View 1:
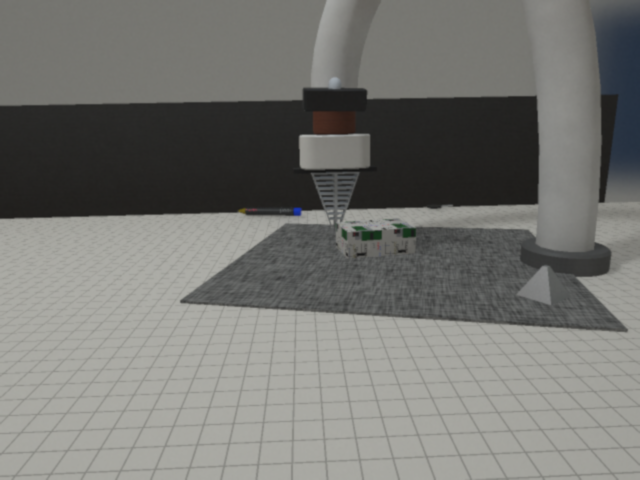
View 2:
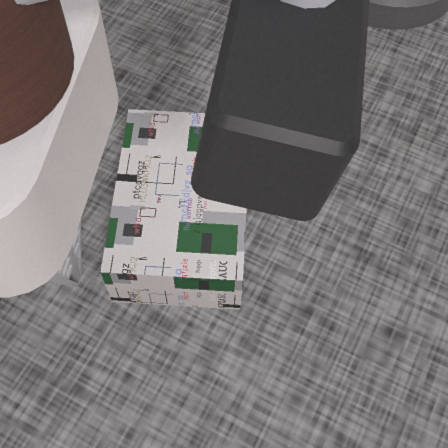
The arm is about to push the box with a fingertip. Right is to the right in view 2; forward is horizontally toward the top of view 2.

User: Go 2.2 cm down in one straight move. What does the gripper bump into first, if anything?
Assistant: The table
